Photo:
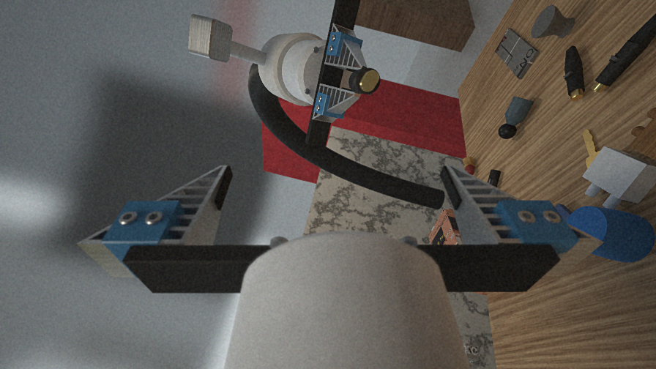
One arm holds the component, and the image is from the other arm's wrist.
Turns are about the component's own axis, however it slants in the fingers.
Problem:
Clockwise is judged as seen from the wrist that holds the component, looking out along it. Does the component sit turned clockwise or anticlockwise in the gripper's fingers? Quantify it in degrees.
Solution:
Anticlockwise, 18 degrees
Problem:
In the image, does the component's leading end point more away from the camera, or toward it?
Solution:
Toward
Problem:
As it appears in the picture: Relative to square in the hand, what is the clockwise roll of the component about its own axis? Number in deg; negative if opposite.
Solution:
18
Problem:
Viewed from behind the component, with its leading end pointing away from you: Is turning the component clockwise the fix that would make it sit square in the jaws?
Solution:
Yes
